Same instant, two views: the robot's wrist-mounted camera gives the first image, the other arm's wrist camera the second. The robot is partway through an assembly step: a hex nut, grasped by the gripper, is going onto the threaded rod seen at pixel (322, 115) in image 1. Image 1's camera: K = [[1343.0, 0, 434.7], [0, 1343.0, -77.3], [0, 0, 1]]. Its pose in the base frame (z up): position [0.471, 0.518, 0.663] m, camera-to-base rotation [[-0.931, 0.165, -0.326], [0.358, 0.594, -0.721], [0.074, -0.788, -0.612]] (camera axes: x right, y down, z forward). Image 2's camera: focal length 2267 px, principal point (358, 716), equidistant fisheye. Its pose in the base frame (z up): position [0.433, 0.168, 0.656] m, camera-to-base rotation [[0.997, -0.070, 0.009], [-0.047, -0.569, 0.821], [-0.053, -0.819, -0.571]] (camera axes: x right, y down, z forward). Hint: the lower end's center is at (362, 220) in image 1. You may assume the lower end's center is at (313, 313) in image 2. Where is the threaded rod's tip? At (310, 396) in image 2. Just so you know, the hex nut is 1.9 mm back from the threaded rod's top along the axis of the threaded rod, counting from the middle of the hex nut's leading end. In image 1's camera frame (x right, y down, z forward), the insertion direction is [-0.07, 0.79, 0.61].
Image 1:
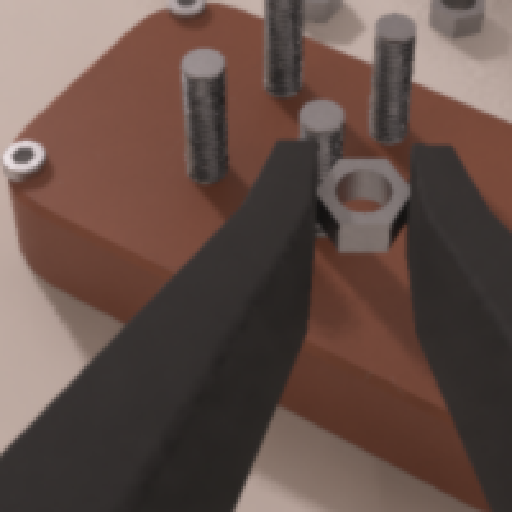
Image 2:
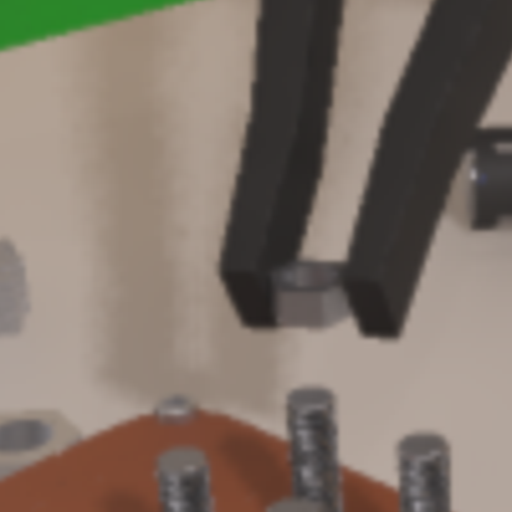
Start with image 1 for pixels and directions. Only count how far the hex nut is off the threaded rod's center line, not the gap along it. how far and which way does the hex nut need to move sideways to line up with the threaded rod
5 mm left
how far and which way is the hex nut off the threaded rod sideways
5 mm right
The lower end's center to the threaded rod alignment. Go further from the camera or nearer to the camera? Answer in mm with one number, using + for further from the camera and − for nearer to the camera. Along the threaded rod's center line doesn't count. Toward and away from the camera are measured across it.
18
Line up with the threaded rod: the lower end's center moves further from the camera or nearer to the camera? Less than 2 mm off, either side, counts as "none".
Further
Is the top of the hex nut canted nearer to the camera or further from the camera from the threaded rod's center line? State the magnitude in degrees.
0.0°
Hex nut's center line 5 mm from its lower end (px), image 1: (364, 191)
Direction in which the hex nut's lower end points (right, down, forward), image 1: [-0.07, 0.79, 0.61]
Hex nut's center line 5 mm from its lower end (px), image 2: (311, 276)
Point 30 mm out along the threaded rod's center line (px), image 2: (293, 155)
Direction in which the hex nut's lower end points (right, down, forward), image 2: [0.05, 0.82, 0.57]
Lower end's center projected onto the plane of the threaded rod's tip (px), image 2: (314, 326)
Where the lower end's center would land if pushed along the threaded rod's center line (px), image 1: (361, 230)
